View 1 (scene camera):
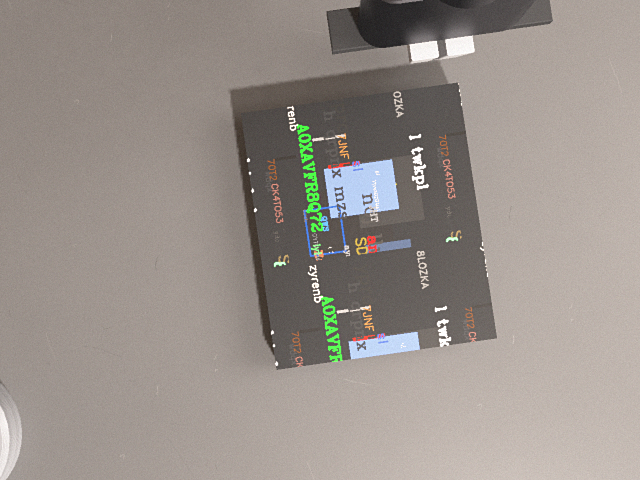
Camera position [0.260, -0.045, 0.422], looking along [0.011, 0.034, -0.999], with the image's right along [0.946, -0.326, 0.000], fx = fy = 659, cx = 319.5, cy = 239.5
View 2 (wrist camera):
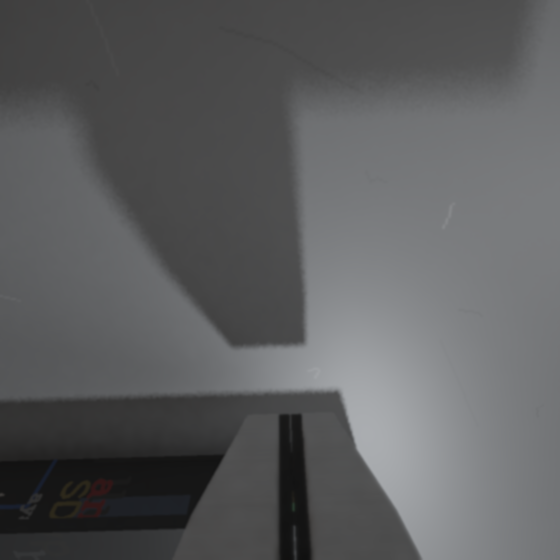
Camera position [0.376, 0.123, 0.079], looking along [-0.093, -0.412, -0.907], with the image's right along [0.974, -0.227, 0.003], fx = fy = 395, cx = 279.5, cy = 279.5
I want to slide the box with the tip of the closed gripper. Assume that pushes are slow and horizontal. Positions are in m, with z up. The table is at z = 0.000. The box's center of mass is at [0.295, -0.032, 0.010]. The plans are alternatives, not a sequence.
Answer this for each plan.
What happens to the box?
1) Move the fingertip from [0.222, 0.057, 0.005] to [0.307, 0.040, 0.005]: It slides, and turns clockwise by about 30° (seen from above).
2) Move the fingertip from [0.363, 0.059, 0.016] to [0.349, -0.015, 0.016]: It slides, and turns clockwise by about 15° (seen from above).
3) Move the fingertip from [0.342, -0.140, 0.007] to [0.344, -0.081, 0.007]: It slides, and turns counterclockwise by about 15° (seen from above).
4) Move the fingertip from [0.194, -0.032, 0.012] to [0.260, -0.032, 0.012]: It slides along with almost no turn.
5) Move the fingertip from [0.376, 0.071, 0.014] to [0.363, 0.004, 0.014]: It slides, and turns clockwise by about 10° (seen from above).
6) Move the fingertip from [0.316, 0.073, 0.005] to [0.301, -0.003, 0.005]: It slides along with almost no turn.
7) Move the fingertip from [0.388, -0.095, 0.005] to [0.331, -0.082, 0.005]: It slides, and turns clockwise by about 10° (seen from above).
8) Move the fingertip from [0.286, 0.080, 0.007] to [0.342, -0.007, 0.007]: It slides, and turns clockwise by about 25° (seen from above).
